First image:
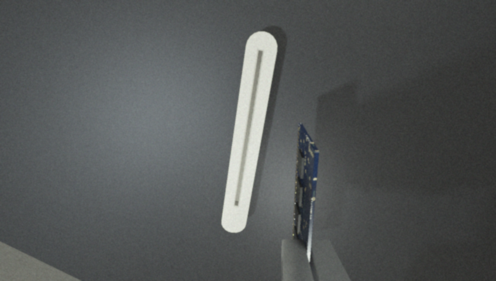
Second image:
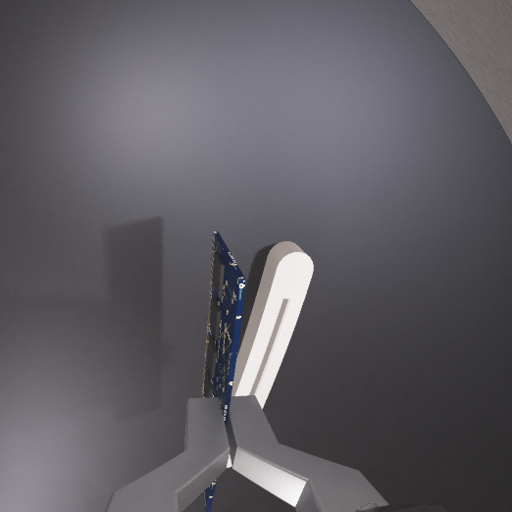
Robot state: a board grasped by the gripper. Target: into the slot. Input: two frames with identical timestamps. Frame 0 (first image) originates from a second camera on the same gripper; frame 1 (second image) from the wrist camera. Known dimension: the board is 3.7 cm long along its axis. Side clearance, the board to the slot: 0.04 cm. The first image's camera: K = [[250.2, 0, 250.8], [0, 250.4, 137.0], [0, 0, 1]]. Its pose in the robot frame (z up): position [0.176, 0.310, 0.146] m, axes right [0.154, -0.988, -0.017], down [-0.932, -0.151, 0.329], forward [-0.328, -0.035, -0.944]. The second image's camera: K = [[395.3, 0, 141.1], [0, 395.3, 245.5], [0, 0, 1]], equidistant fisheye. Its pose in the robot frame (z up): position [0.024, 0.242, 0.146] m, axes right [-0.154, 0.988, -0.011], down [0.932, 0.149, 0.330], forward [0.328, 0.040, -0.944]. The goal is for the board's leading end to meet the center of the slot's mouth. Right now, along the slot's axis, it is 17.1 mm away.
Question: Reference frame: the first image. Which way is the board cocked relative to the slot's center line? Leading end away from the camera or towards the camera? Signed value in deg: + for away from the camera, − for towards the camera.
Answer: 0
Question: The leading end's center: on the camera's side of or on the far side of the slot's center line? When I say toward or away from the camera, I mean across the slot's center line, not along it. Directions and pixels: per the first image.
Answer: Far side
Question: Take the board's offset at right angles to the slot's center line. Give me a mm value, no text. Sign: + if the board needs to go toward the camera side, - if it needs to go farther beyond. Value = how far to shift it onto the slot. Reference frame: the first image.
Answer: 36.3
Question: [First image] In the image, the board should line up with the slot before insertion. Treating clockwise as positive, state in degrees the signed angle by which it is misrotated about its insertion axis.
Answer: -9°
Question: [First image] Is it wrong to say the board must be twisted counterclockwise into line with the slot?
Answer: Yes
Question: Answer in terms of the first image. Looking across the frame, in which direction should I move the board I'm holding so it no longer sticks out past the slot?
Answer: To the left.
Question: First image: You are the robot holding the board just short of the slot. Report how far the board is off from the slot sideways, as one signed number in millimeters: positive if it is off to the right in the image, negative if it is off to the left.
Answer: +21.8 mm
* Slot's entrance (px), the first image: [247, 136]
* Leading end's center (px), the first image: [295, 205]
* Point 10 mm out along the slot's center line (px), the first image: [246, 143]
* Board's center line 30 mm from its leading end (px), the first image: [305, 245]
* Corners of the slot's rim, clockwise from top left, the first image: [258, 53], [262, 54], [238, 204], [234, 203]
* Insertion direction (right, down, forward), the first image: [0.02, -0.33, 0.94]
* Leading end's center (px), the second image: [206, 355]
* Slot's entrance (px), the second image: [253, 391]
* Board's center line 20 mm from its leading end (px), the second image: [215, 390]
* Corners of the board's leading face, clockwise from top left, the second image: [212, 238], [217, 238], [200, 438], [196, 438]
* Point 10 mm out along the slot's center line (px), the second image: [259, 405]
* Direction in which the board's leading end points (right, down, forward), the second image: [0.01, -0.33, 0.94]
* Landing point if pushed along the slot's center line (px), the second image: [201, 330]
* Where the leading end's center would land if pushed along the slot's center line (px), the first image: [291, 188]
